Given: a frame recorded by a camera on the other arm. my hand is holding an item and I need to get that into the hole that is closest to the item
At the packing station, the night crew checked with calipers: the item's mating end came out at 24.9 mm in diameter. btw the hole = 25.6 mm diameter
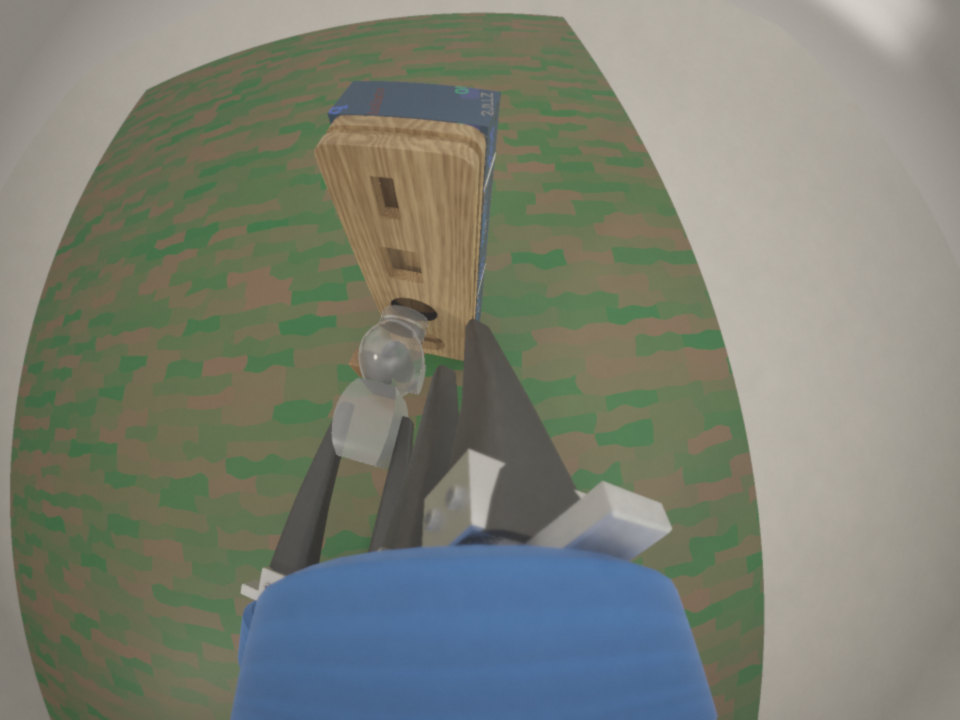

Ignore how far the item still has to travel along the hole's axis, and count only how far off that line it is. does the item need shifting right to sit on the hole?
yes

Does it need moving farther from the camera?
No.

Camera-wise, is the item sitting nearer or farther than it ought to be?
farther
